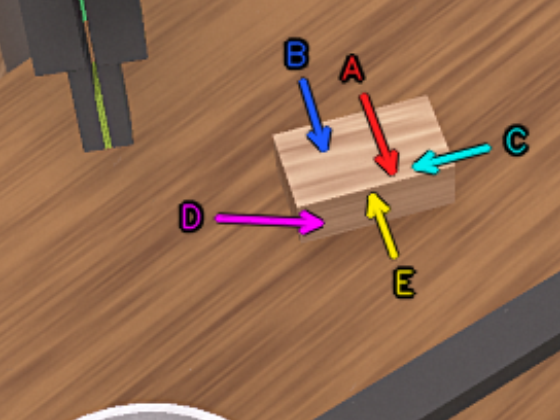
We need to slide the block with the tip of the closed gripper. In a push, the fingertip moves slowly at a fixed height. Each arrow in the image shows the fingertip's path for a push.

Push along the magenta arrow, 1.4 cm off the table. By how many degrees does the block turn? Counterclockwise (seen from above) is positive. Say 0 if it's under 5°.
11
